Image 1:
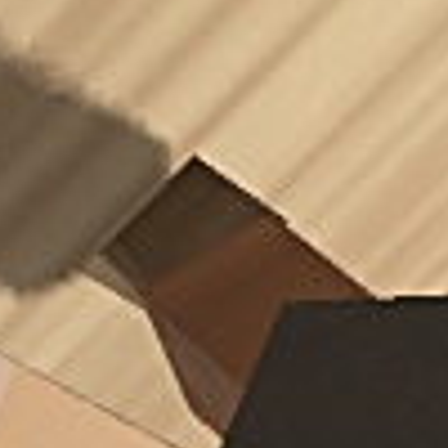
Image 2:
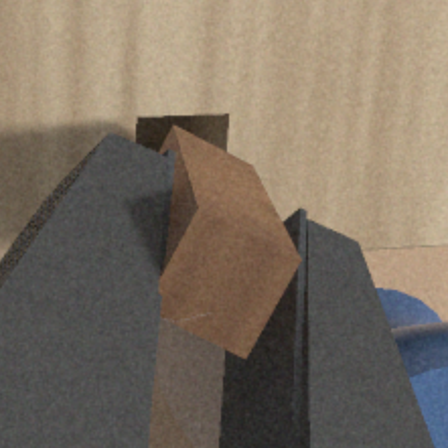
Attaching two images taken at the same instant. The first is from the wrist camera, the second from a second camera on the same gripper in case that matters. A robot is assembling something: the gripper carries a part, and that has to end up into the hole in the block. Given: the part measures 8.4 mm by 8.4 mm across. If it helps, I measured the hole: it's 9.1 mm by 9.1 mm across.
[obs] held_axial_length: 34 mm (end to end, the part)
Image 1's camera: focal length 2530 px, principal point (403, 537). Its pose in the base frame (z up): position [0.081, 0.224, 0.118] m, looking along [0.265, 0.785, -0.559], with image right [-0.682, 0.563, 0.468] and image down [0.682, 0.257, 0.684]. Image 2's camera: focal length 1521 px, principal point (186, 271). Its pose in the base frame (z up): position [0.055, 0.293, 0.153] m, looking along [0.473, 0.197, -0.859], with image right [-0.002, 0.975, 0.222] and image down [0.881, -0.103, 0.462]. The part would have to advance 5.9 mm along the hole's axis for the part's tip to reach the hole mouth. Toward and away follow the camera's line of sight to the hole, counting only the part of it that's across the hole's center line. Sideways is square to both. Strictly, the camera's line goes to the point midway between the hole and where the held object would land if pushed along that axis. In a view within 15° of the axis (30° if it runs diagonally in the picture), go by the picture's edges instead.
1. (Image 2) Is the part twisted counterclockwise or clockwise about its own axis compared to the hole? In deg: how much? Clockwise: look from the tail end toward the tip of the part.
26° clockwise
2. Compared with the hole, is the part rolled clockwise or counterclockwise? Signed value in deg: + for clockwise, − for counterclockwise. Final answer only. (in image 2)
26
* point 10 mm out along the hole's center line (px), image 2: (205, 203)
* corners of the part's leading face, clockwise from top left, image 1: (137, 292), (269, 211), (316, 331), (190, 410)
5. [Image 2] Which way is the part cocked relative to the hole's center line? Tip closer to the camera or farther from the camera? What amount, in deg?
15° farther
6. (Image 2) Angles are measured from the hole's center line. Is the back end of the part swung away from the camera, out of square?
No
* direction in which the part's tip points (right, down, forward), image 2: [-0.06, -0.27, 0.96]
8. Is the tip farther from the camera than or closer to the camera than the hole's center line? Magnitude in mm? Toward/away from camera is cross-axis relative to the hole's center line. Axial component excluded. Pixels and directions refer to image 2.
0 mm
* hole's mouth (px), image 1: (186, 246)
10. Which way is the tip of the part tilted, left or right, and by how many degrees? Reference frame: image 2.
Right, 3 degrees
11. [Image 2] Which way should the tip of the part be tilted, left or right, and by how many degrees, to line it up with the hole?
Left, 3 degrees
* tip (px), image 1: (229, 312)
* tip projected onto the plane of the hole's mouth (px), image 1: (183, 244)
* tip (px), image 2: (192, 184)
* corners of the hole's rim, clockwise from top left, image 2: (136, 116), (229, 113), (223, 199), (132, 204)
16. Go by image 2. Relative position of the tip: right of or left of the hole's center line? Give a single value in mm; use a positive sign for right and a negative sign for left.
0
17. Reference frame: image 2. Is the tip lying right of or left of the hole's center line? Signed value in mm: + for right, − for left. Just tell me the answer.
0
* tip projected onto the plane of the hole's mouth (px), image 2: (178, 159)
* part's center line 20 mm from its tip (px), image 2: (208, 238)
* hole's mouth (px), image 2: (180, 159)
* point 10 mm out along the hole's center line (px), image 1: (265, 362)
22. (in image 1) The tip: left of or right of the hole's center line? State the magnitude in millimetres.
0 mm
